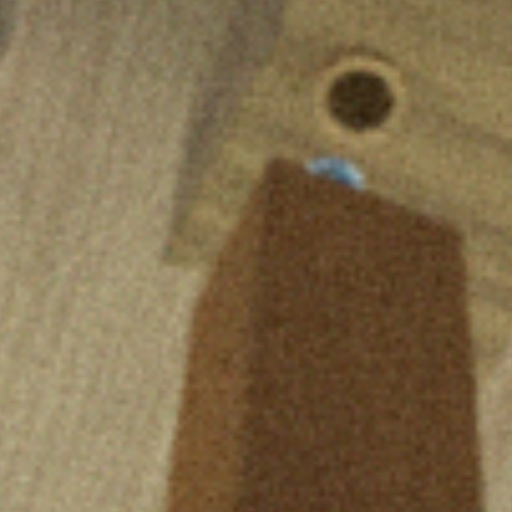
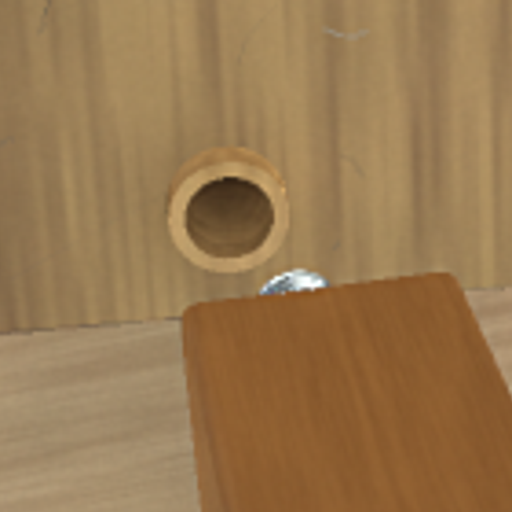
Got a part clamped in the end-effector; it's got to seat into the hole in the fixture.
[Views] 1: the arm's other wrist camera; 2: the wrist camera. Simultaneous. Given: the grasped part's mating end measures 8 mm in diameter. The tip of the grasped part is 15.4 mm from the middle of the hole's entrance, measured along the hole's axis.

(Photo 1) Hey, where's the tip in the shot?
[328, 186]
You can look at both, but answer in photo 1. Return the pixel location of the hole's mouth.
[359, 101]
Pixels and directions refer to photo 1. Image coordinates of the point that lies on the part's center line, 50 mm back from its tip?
[318, 484]
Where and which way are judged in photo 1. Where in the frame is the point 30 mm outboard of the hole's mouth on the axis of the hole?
[362, 227]
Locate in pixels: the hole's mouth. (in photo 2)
[229, 218]
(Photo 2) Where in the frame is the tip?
[296, 308]
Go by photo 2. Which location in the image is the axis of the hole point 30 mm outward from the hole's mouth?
[259, 377]
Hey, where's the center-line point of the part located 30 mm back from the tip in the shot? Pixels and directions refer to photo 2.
[354, 490]
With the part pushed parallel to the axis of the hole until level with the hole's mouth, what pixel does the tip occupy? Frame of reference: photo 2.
[278, 232]
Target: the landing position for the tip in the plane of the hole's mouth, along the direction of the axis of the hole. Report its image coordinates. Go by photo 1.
[329, 125]
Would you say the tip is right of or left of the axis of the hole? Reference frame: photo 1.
Left
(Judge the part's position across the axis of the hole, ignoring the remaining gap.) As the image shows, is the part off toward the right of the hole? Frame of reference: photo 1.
No
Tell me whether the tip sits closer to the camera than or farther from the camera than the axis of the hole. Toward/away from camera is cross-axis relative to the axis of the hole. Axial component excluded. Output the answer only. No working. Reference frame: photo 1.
Farther
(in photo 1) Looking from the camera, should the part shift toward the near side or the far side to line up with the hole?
Near side
